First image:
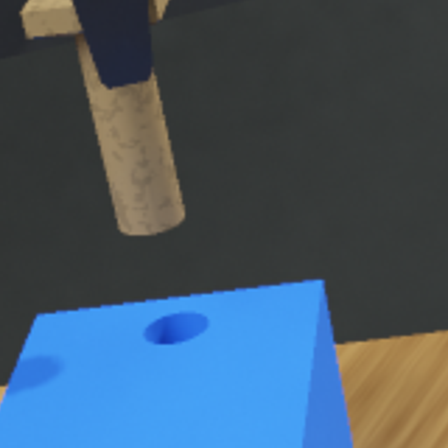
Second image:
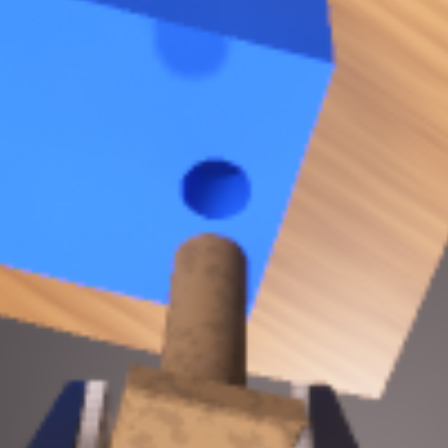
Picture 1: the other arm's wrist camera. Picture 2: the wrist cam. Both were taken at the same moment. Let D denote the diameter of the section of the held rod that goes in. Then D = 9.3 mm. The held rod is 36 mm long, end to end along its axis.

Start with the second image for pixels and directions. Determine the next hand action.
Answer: It's lined up and straight, so push it straight in.
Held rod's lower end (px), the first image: (152, 220)
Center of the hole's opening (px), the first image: (176, 328)
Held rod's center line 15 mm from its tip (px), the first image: (130, 123)
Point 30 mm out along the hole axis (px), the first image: (133, 139)
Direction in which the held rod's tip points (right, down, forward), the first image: [0.11, 0.90, 0.43]
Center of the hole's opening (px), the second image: (216, 189)
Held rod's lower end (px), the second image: (210, 264)
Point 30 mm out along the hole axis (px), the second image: (206, 327)
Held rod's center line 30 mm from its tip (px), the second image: (198, 431)
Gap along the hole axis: 17 mm
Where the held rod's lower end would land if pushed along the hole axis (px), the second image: (216, 189)
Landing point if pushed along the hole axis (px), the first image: (176, 328)
